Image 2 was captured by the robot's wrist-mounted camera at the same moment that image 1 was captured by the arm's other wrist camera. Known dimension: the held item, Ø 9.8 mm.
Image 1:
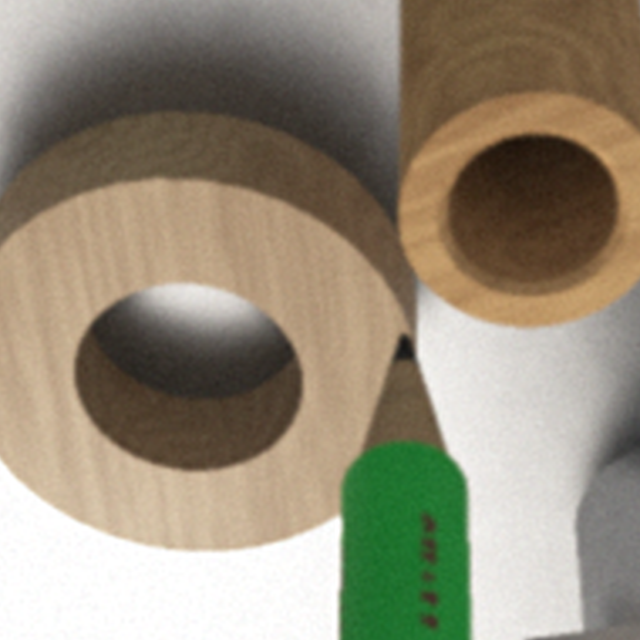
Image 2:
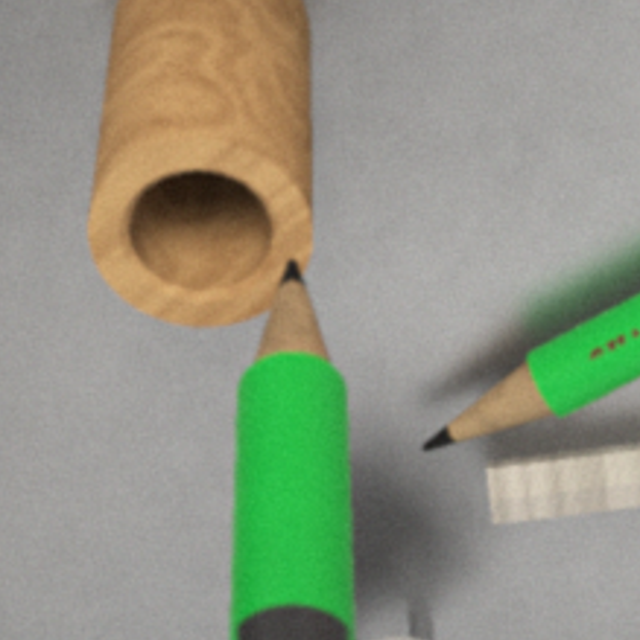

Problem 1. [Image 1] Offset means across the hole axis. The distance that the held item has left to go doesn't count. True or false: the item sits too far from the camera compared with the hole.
True
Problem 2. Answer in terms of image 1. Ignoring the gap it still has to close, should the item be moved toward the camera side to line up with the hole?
Yes
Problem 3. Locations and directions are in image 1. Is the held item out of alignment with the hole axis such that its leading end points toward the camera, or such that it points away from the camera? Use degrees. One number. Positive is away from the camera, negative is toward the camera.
0.0
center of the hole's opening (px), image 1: [533, 215]
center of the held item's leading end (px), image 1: [404, 338]
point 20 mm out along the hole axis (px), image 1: [543, 357]
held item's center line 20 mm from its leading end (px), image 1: [404, 496]
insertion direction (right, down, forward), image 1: [0.00, -0.74, 0.67]
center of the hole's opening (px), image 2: [200, 237]
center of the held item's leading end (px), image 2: [292, 262]
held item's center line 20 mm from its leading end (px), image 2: [292, 399]
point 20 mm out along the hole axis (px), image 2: [193, 361]
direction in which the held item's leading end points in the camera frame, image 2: [0.00, -0.74, 0.67]
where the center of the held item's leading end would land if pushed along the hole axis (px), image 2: [292, 183]
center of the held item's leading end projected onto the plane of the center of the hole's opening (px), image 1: [404, 246]
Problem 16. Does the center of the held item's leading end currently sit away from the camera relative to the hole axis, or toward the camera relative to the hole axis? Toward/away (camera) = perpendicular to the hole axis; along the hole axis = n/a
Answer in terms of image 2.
toward
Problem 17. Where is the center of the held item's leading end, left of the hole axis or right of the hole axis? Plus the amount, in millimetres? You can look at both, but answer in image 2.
9.1 mm right
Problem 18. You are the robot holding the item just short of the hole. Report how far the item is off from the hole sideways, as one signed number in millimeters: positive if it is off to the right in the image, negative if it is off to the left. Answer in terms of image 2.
+9.1 mm
